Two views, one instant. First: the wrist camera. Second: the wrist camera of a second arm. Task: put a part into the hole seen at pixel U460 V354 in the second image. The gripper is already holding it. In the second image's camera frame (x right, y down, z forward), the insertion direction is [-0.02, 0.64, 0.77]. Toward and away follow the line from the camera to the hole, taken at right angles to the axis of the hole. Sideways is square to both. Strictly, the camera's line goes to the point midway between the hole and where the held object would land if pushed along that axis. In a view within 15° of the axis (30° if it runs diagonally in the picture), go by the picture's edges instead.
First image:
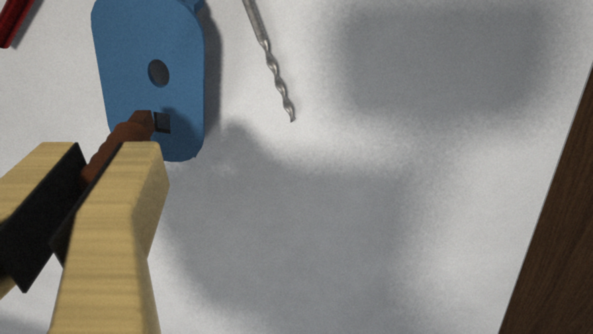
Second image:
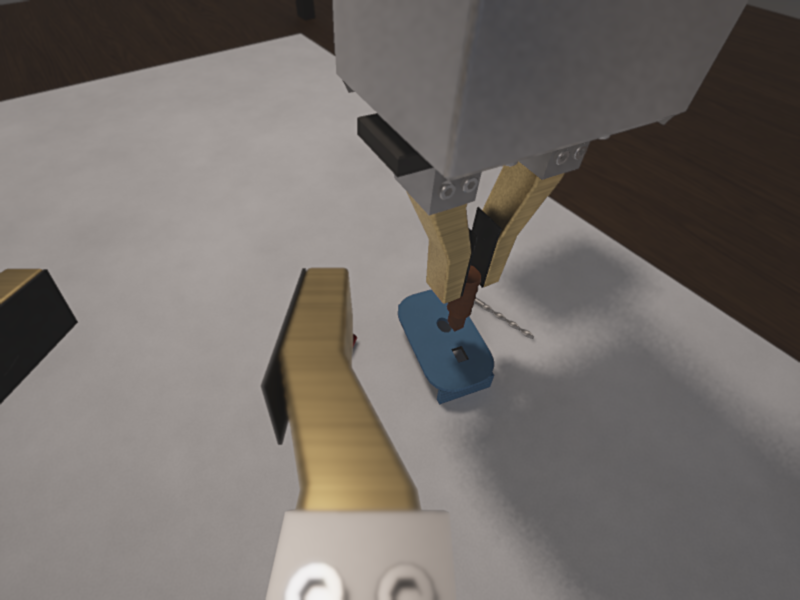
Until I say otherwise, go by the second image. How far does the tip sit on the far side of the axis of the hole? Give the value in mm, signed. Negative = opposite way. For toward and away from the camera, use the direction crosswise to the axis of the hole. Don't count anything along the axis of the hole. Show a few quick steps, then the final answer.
The second image: tip at [454, 327], hole at [460, 354]
The first image: tip at [148, 115], hole at [162, 122]
Let g be the gap along the axis, d the offset away from the second image's camera, and s the offset to the right in the second image
s ≈ -5.3 mm
In the second image it looks 11.5 mm out along the axis: 0.56 g + 0.83 d + 0.02 s = 11.5
In the first image it looks 0.4 mm out along the axis: 0.59 g - 0.8 d + 0.06 s = 0.4
Solving: g = 10.5 mm, d = 6.9 mm
Answer: +6.9
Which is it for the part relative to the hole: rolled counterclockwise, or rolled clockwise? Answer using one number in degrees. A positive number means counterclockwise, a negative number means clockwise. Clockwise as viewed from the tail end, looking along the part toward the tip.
+9
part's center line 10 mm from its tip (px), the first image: [137, 131]
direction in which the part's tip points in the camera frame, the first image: [0.01, -0.60, 0.80]
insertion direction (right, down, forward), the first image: [0.06, -0.59, 0.80]
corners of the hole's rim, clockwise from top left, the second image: [451, 349], [461, 346], [468, 359], [458, 362]
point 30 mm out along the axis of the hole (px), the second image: [468, 316]
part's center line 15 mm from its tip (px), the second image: [459, 307]
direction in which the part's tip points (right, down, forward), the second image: [-0.06, 0.65, 0.75]
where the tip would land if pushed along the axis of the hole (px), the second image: [451, 340]
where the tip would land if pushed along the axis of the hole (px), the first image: [159, 101]
